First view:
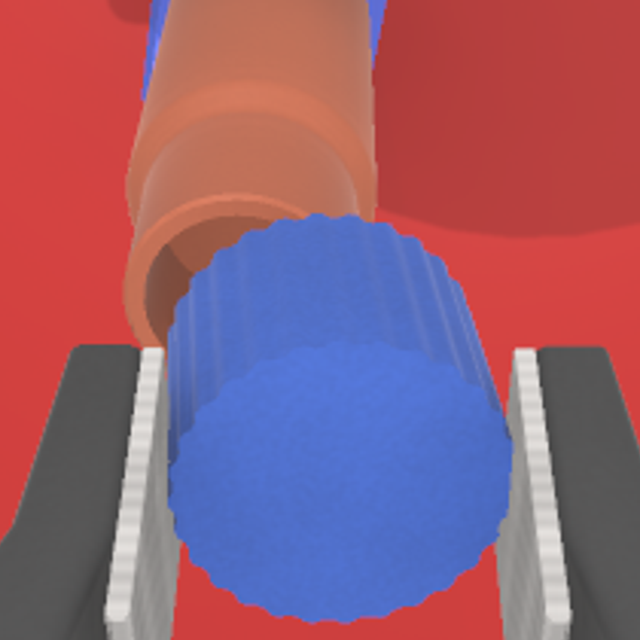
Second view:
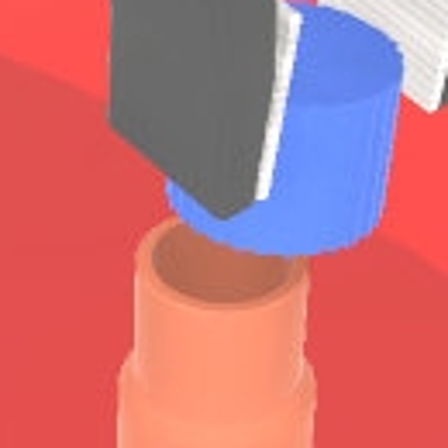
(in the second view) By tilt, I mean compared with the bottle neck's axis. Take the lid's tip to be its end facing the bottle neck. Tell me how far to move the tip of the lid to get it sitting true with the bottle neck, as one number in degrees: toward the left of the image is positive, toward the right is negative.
-3°
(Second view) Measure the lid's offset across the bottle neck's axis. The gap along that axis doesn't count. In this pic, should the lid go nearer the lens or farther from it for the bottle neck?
Nearer
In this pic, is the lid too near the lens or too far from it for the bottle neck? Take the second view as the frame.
Too far
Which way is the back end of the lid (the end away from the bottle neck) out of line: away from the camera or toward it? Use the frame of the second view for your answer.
Away from the camera
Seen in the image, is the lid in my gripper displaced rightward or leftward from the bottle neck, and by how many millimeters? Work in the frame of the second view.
Rightward, 7 mm
